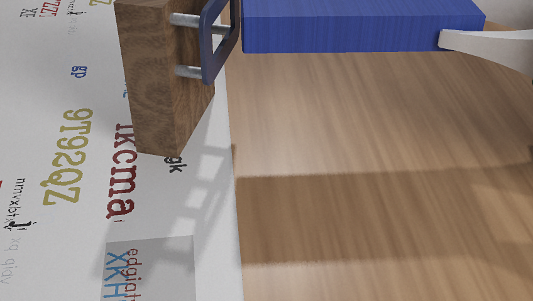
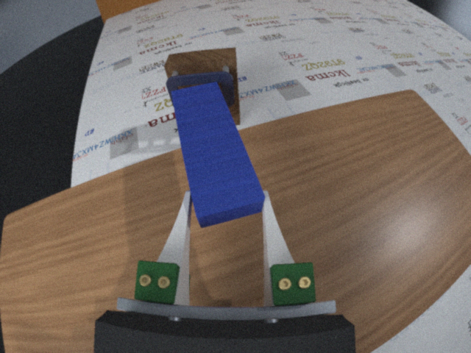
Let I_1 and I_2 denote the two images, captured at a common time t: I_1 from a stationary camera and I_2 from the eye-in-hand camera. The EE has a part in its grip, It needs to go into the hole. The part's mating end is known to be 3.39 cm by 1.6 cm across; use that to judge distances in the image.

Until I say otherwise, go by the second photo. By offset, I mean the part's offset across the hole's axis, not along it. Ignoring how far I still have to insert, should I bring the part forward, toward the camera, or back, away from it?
I should bring it back.

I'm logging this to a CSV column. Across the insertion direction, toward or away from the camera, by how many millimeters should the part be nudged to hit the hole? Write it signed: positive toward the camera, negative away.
-5

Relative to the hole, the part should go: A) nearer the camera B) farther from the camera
B

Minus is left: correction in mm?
4 mm

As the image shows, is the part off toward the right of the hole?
No

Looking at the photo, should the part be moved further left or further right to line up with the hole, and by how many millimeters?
Further right, 4 mm

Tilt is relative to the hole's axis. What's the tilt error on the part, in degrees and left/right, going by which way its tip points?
16° left

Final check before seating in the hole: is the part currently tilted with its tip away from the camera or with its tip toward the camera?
It is tilted with its tip 5° away from the camera.

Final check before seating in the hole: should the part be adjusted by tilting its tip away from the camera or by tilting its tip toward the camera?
It should be adjusted by tilting its tip 5° toward the camera.

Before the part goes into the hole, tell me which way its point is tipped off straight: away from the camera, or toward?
Away

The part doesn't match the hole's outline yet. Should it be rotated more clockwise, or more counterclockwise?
It should be rotated more counterclockwise.

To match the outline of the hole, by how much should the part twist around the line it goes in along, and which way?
Anticlockwise, 4°.
